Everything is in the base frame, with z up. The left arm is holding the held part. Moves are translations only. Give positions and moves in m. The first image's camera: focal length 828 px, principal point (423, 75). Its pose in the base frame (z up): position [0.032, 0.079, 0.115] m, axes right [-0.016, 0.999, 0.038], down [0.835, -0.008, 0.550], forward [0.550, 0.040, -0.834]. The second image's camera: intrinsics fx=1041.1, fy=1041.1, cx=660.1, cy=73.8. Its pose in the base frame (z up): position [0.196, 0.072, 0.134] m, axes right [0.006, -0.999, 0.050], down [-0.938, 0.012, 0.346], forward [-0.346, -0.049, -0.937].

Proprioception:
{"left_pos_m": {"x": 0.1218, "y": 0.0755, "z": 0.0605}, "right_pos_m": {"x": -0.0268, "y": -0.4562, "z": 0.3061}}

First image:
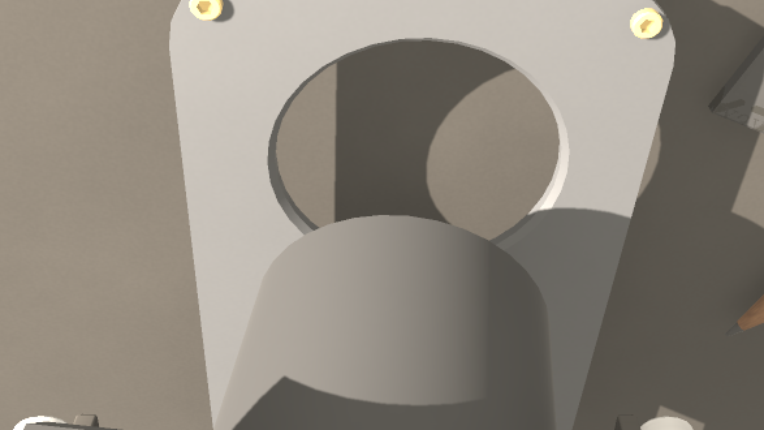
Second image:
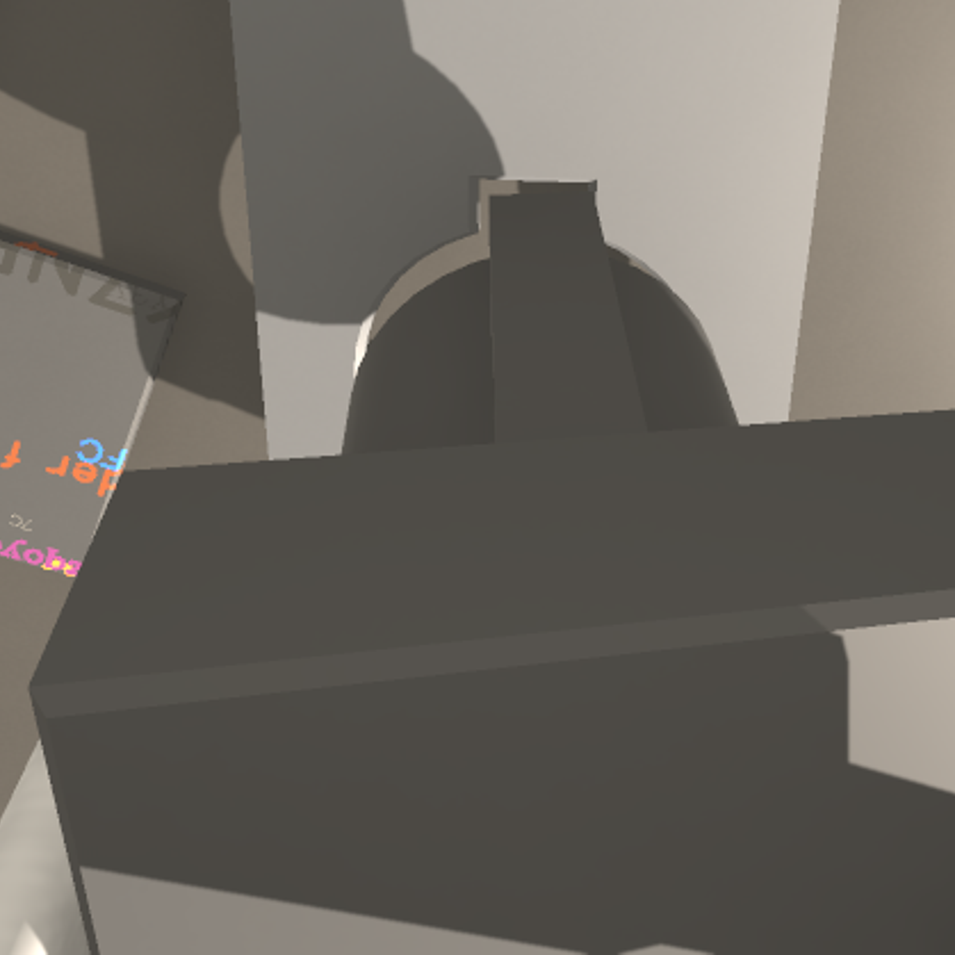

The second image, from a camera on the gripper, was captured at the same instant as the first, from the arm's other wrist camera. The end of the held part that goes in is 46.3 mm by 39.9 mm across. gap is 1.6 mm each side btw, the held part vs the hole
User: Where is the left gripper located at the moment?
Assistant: {"x": 0.1218, "y": 0.0755, "z": 0.0605}
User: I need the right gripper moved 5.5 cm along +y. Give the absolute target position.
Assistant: {"x": -0.0268, "y": -0.4012, "z": 0.3061}
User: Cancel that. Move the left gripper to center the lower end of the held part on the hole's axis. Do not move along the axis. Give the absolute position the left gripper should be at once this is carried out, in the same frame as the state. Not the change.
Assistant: {"x": 0.1110, "y": 0.0784, "z": 0.0605}
